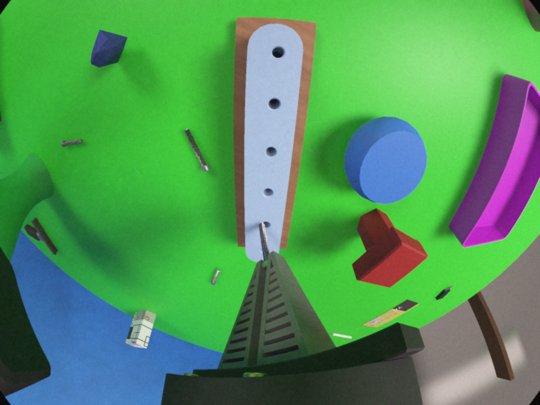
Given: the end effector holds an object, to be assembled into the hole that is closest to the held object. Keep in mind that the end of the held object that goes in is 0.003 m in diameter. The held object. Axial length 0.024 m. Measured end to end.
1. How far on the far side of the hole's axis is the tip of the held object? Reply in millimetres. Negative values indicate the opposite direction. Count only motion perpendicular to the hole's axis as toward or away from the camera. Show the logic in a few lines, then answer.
Tip at [261, 224], hole at [265, 225]
Gap along the axis ≈ 0.4 mm
Pushed straight in, it lands at [261, 223]
Its miss has a component of 1.1 px to the near side
Scale that way ≈ 1.53 px/mm
Offset = 1.1 / 1.53 = 0.7 mm
=> -0.7
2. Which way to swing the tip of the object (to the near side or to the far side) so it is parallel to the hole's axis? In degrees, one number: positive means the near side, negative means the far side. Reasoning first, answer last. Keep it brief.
If it were straight, the object would be seen about 42° from end-on
It's seen about 49° from end-on
Its rear end leans 49 - 42 = 7° to the far side, so its tip points to the near side
=> -7
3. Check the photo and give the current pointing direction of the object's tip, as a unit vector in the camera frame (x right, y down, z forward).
[-0.14, -0.67, 0.73]
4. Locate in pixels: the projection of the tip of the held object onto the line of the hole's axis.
[265, 225]
